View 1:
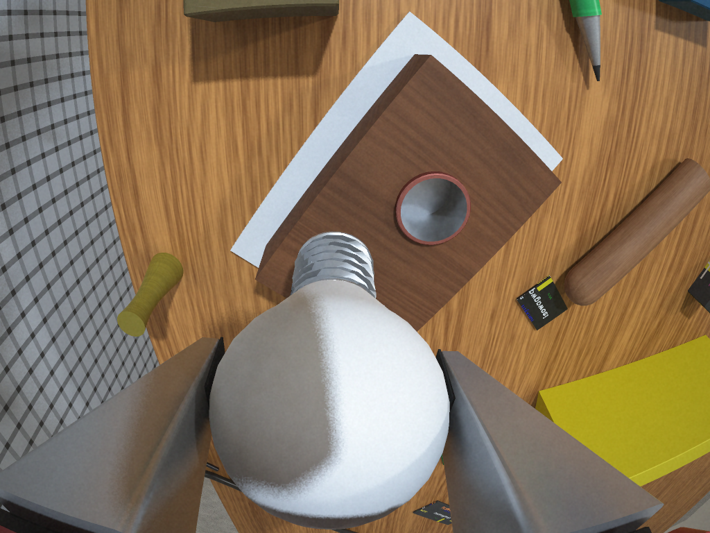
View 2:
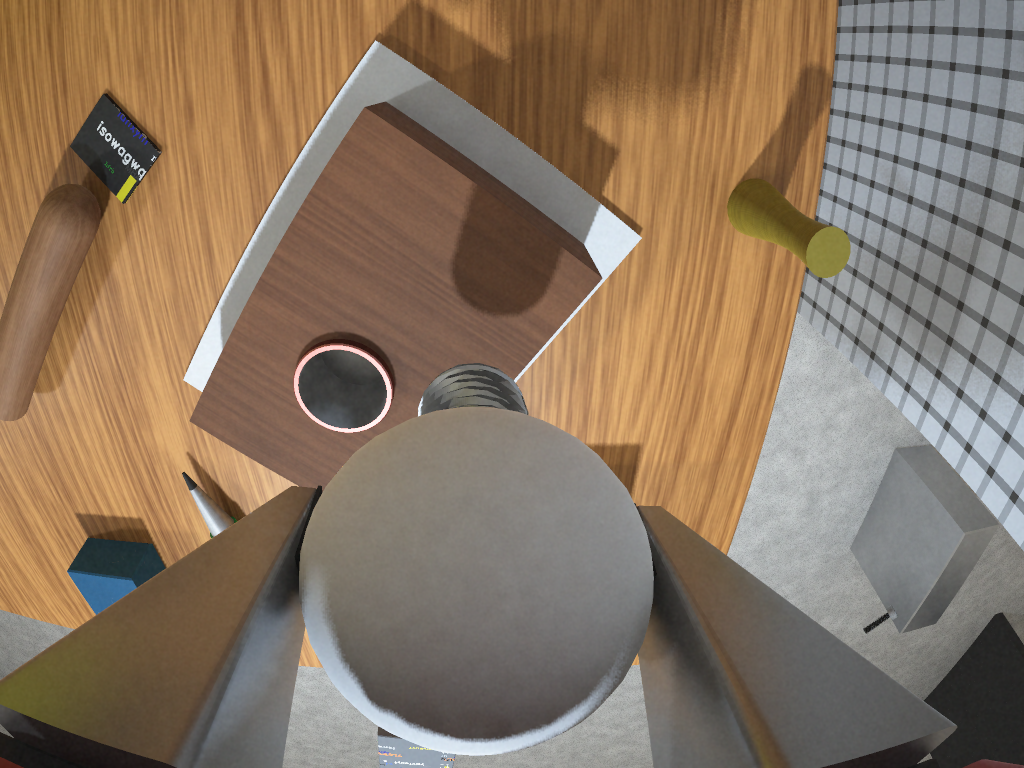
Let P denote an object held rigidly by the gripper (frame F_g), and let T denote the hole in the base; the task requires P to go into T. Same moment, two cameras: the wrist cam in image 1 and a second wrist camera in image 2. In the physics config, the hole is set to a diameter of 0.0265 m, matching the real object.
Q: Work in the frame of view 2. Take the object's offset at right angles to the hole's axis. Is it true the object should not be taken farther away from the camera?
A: No

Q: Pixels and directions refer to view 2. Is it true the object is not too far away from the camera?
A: Yes

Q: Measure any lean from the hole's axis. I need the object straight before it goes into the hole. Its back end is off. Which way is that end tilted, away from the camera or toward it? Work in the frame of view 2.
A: Toward the camera.
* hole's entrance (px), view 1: [434, 210]
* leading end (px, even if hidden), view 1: [334, 262]
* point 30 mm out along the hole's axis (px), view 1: [454, 246]
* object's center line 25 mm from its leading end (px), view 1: [332, 313]
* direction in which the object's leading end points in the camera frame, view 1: [-0.01, -0.58, 0.82]
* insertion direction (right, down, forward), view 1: [-0.04, -0.49, 0.87]
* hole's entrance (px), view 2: [341, 390]
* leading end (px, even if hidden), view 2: [473, 410]
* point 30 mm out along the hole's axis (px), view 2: [317, 453]
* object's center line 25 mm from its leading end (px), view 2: [473, 467]
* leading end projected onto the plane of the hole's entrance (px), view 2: [474, 362]
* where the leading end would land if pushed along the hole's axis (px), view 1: [334, 231]
